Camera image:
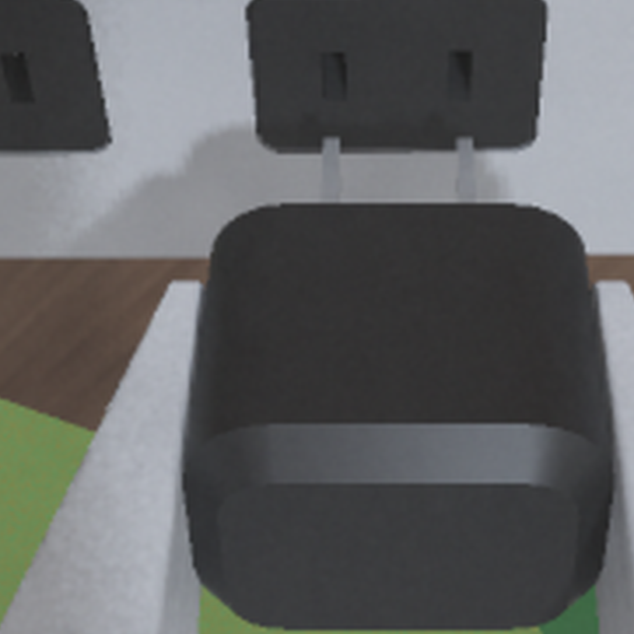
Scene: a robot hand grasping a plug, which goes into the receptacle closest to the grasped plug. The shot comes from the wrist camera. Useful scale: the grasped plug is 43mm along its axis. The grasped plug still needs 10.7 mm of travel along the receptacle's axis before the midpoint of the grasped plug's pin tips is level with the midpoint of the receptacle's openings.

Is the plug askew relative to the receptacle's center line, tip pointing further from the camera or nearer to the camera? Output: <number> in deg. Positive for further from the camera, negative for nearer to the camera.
+6

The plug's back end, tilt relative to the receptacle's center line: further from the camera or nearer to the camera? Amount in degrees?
nearer, 6°
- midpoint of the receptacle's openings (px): (396, 76)
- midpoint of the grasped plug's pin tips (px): (398, 160)
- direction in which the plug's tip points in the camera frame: [0.00, -0.61, 0.79]
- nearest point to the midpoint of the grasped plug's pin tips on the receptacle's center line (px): (397, 157)
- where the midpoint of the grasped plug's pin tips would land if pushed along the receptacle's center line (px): (397, 79)
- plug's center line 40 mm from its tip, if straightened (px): (402, 554)
